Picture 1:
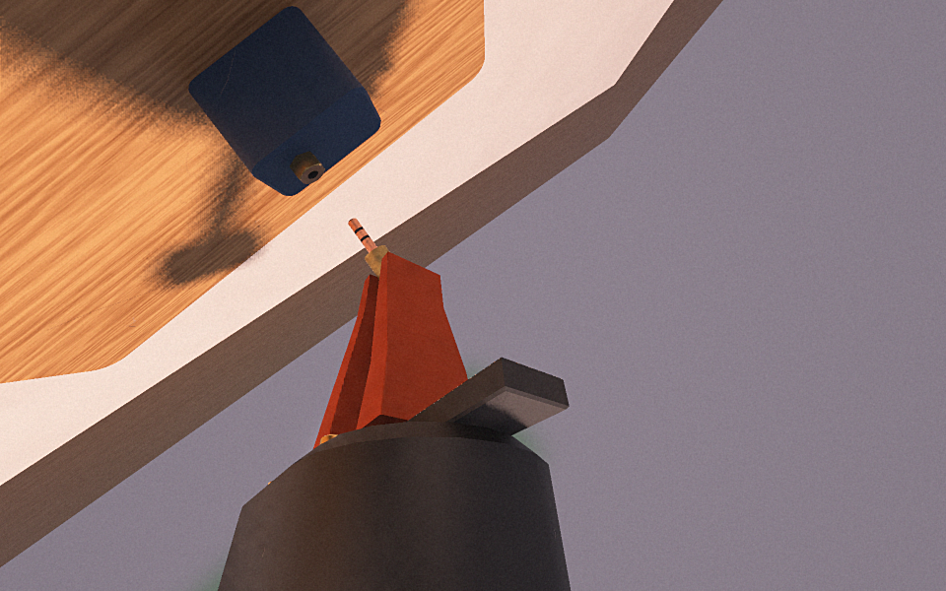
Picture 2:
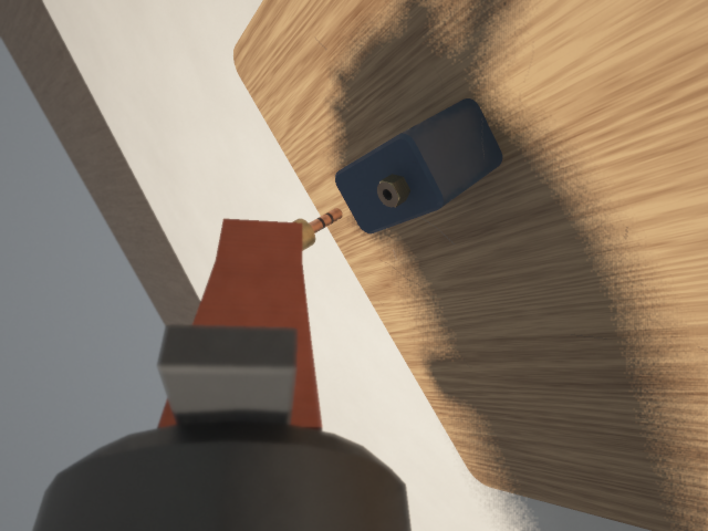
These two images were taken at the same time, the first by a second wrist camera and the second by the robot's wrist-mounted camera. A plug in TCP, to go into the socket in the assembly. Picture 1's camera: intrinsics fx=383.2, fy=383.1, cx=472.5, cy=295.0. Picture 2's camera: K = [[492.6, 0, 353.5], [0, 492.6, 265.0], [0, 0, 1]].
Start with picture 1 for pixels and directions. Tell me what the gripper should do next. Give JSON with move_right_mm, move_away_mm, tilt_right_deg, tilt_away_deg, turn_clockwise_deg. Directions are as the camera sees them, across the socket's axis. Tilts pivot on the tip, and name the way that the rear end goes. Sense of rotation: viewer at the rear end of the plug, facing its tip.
{"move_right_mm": -0.8, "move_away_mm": -3.1, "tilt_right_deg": 2, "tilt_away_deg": -2, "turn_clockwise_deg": 0}
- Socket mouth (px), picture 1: [312, 174]
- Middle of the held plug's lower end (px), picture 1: [351, 220]
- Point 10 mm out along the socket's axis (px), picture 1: [330, 197]
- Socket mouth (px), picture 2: [387, 194]
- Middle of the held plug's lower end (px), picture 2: [339, 212]
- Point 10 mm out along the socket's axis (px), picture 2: [366, 207]
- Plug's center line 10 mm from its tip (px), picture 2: [315, 226]
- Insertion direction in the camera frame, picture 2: [0.68, -0.49, 0.54]
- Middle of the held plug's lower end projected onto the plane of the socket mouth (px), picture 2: [382, 186]
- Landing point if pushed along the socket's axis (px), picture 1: [318, 177]
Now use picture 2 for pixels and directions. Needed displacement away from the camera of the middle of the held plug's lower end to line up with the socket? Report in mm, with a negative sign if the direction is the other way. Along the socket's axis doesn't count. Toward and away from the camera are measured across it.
-0.2
